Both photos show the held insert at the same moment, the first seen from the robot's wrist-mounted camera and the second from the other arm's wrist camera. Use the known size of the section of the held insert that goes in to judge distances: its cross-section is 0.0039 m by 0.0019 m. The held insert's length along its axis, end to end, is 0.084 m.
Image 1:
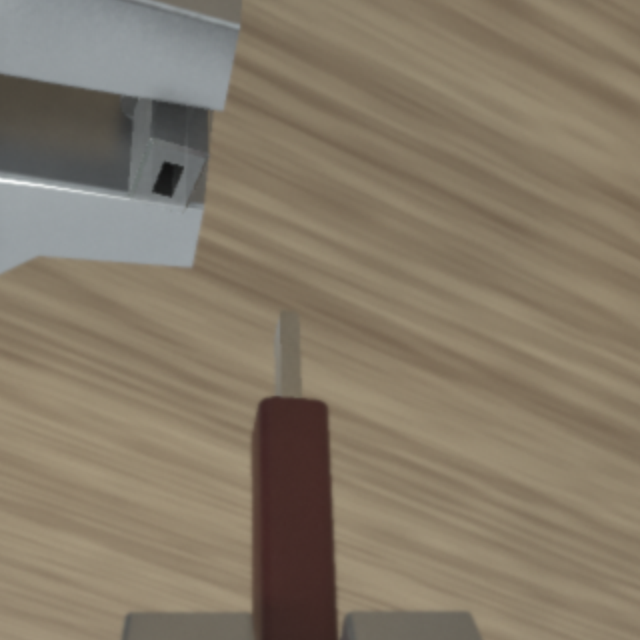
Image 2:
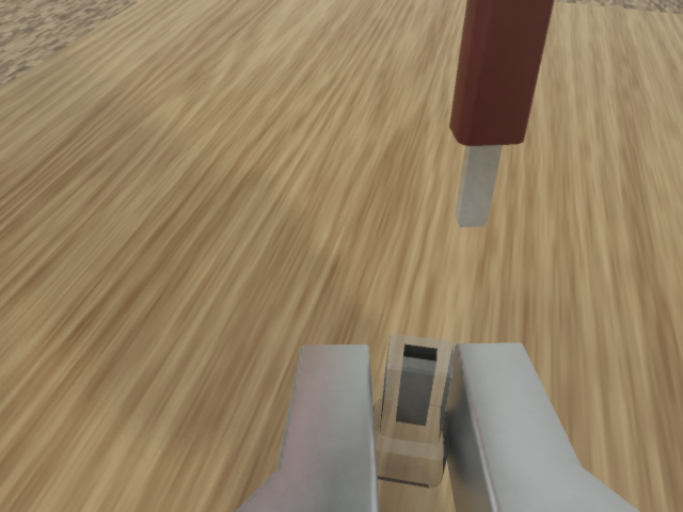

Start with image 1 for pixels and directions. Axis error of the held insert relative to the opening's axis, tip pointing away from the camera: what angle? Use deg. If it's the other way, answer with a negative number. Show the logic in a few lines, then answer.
If it were straight, the held insert would be seen about 48° from end-on
It's seen about 47° from end-on
Its tail end leans 48 - 47 = 1° towards the camera, so its tip points away from the camera
Answer: 1
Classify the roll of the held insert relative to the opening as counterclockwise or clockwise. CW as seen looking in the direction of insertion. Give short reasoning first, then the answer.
Across its tip, its midline runs from (279, 320) to (293, 321)
Matched to the opening, that would run from (279, 319) to (293, 323)
So it's rolled about 15° counterclockwise
Answer: Counterclockwise
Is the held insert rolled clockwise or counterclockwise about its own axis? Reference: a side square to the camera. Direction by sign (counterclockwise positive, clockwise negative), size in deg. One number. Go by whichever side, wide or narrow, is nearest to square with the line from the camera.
-10
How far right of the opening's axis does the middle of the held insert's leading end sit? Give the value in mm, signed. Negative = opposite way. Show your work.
Tip at (286, 321), opening at (167, 179)
Gap along the axis ≈ 10.8 mm
Pushed straight in, it lands at (281, 246)
Its miss has a component of 112.5 px right
Scale that way ≈ 9.57 px/mm
Offset = 112.5 / 9.57 = 11.8 mm
Answer: 11.8
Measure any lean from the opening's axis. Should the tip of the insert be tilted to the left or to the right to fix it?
The tip should be tilted to the left.
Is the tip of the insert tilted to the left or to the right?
The tip is tilted to the right.
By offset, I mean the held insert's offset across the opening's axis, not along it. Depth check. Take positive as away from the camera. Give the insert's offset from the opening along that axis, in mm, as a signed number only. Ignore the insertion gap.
+9.7
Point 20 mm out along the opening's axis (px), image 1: (162, 327)
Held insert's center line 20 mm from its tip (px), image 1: (290, 483)
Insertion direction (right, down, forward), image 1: [0.02, -0.81, 0.58]
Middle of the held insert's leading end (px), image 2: (469, 223)
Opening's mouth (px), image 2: (420, 352)
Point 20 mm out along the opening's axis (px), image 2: (439, 220)
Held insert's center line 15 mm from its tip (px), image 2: (488, 119)
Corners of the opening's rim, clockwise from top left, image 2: (404, 343), (437, 348), (436, 361), (403, 356)
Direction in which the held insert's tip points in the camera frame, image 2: [0.01, 0.78, 0.62]
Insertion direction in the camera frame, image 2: [-0.01, 0.80, 0.60]
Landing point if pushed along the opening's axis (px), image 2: (458, 285)
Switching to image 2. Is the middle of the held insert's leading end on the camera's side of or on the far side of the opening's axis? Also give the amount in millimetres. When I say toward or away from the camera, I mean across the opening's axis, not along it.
14.8 mm to the far side
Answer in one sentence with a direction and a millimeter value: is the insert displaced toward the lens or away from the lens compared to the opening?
It is displaced 14.8 mm away from the lens.
